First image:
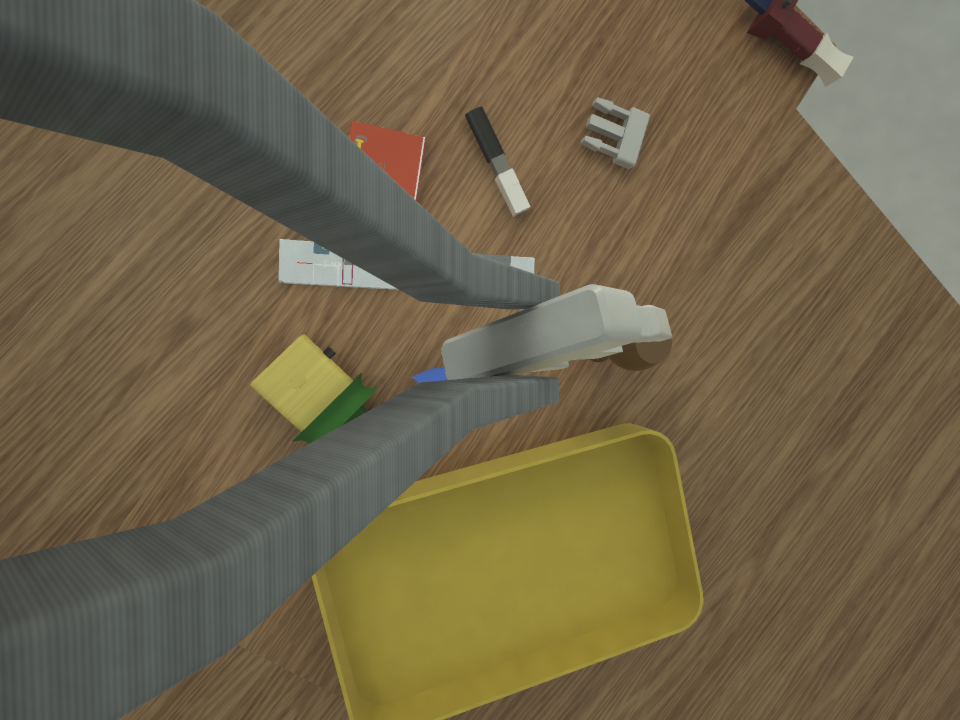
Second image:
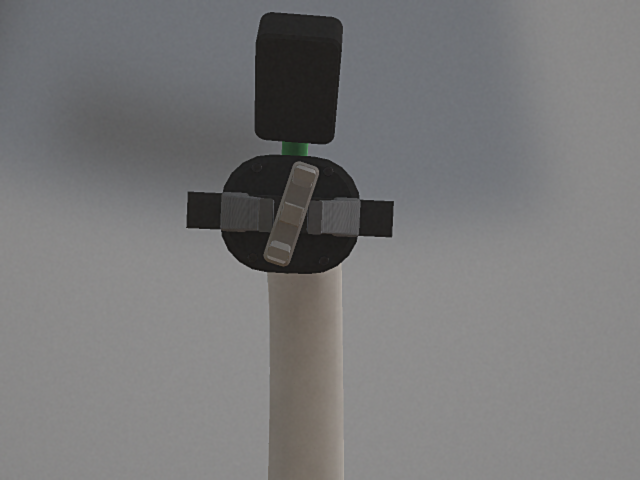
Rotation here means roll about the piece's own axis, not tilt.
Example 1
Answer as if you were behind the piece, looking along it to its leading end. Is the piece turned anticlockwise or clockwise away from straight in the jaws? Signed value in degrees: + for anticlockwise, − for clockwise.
15.7
